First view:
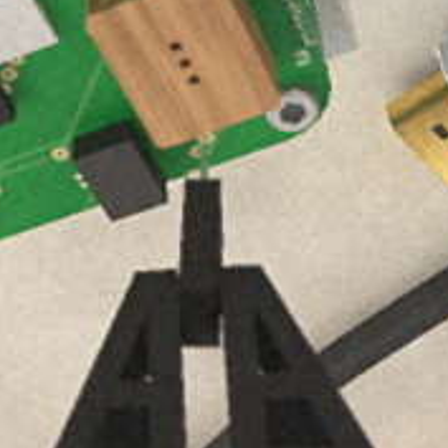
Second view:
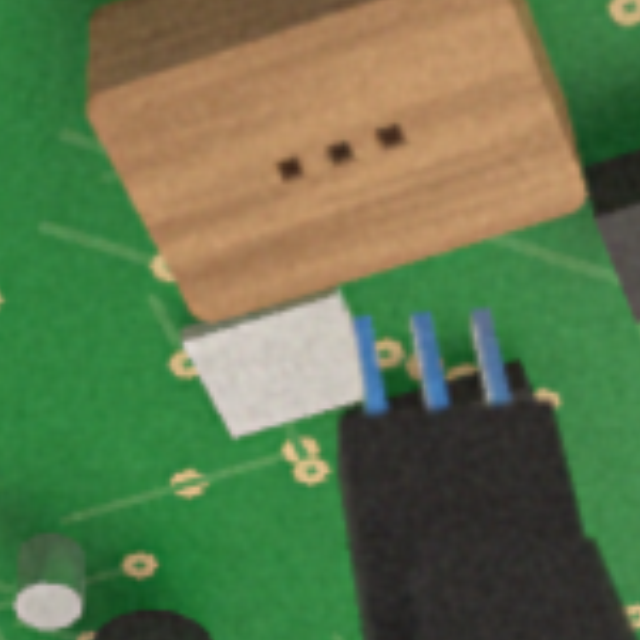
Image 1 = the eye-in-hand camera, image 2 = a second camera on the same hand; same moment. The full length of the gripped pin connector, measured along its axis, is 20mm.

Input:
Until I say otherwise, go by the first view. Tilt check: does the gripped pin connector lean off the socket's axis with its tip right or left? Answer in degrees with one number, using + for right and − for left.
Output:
6
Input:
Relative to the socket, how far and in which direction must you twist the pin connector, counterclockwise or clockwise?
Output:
Twist it 20° counterclockwise.
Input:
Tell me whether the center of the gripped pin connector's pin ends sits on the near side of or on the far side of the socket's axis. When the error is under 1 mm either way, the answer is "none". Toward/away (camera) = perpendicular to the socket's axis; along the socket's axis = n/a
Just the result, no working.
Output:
Far side
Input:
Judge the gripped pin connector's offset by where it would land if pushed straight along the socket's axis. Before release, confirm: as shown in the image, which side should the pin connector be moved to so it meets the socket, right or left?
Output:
Left
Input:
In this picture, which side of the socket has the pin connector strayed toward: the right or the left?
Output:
It has strayed toward the right.
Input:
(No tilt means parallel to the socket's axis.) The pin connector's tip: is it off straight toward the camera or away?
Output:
Toward, by 3°.
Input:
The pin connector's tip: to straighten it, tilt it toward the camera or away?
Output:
Away, by 3°.
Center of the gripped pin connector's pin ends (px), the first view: x=206, y=163
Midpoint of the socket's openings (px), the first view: x=185, y=63
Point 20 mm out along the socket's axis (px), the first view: x=194, y=188
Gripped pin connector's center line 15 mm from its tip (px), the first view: x=201, y=275
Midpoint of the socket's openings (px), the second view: x=339, y=153
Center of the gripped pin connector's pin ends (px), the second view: x=420, y=319
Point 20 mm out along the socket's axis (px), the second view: x=370, y=455
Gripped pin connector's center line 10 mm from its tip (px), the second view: x=457, y=505
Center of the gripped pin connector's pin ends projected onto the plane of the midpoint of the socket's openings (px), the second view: x=395, y=128
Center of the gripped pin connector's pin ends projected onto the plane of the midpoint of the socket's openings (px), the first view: x=199, y=81
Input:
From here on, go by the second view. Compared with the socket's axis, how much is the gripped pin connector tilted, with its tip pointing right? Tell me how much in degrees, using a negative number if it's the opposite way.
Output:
-3
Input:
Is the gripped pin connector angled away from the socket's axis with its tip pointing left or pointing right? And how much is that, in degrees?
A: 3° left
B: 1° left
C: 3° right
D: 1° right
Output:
A
